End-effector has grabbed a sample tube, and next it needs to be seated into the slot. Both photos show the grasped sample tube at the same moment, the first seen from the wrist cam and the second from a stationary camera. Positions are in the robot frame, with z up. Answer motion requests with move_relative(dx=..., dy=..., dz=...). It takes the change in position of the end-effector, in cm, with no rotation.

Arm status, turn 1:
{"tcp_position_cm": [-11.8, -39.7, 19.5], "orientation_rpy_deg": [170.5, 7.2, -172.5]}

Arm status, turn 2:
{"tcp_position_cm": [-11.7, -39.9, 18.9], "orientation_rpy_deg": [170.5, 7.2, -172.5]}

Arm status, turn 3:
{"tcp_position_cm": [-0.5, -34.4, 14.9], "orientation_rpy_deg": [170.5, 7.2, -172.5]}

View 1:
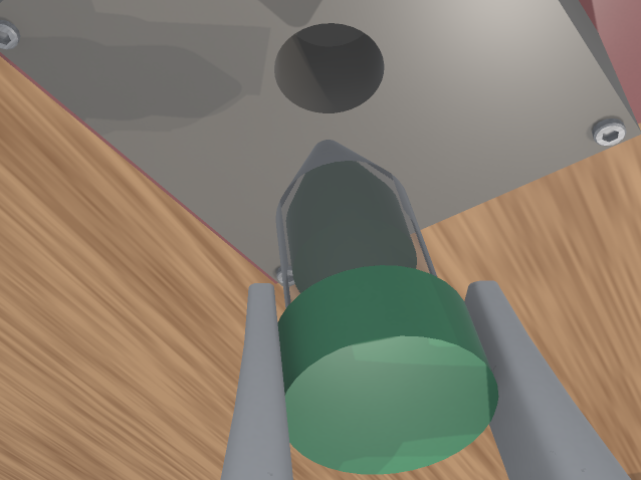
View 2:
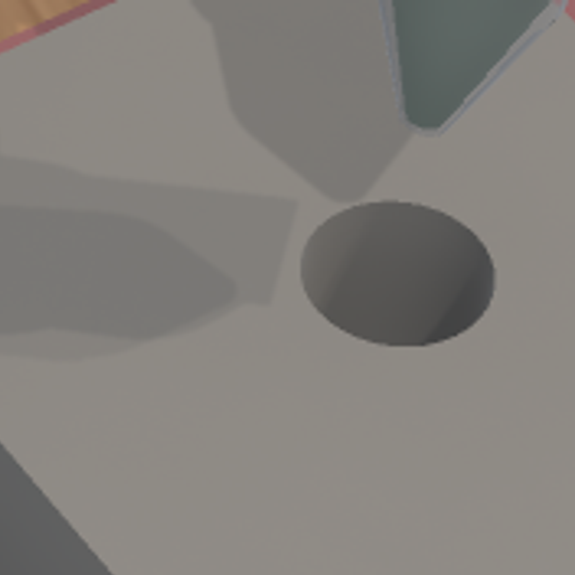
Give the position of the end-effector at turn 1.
[-11.8, -39.7, 19.5]
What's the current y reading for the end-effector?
-34.4
